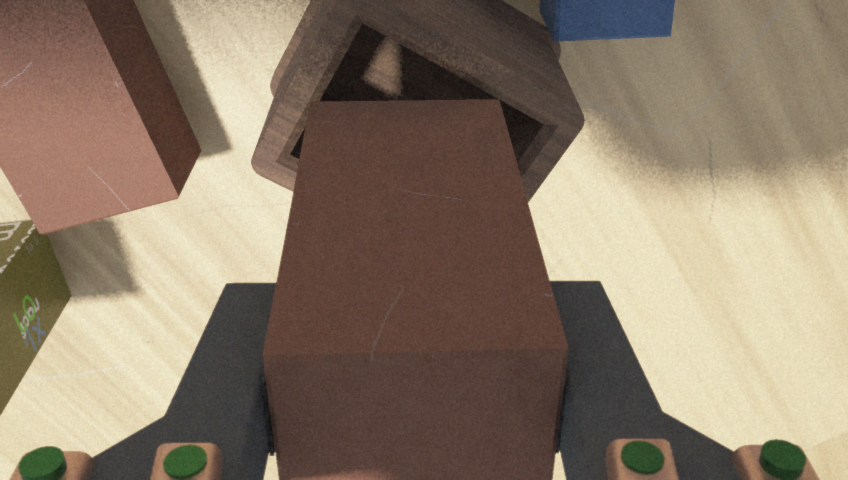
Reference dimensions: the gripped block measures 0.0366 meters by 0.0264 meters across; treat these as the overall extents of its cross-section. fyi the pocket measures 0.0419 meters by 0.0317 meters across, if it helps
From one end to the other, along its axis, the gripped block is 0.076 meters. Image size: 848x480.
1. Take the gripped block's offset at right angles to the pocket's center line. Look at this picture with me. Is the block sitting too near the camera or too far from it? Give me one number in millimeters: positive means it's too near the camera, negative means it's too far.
-3 mm
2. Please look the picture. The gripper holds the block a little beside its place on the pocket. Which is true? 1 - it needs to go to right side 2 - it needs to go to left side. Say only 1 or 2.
1
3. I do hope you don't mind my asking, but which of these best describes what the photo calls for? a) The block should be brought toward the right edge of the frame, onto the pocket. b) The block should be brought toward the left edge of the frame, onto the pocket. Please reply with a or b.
a
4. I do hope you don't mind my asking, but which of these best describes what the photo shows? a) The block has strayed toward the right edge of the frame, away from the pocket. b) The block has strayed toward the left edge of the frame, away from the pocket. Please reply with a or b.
b
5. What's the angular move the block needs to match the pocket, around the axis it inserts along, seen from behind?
30 degrees clockwise
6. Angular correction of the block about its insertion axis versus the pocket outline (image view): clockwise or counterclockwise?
clockwise
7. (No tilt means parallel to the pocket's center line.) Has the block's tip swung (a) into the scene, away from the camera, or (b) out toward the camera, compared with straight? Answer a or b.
b
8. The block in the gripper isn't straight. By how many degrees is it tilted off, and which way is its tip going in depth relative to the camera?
2°, tip toward the camera
